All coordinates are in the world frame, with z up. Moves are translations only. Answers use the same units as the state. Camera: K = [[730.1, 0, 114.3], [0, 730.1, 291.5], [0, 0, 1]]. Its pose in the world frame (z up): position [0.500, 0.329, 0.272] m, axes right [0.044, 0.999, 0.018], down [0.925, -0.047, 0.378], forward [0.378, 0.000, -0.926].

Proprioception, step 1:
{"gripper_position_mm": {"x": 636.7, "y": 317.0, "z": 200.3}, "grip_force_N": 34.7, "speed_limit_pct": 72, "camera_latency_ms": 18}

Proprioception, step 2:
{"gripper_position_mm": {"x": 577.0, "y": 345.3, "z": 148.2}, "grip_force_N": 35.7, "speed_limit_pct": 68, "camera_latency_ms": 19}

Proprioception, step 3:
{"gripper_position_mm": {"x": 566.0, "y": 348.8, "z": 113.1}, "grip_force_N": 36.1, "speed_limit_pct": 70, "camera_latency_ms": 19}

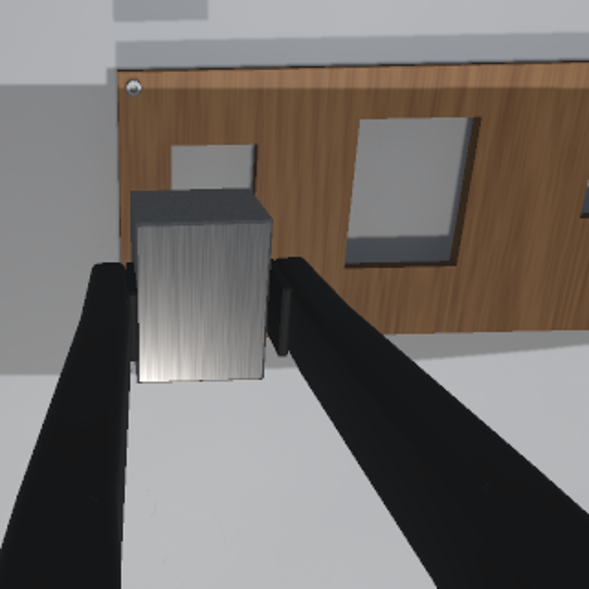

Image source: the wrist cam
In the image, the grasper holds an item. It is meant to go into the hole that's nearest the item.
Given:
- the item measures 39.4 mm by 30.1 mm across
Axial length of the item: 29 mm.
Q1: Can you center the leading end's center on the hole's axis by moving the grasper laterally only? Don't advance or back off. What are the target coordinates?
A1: {"x": 571.4, "y": 366.7, "z": 113.1}
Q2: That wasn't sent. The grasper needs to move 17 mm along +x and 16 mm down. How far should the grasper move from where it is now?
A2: {"x": 17.0, "y": 0.0, "z": -16.0}
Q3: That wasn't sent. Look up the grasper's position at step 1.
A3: {"x": 636.7, "y": 317.0, "z": 200.3}
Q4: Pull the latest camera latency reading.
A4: 19 ms
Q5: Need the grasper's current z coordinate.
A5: 113.1 mm
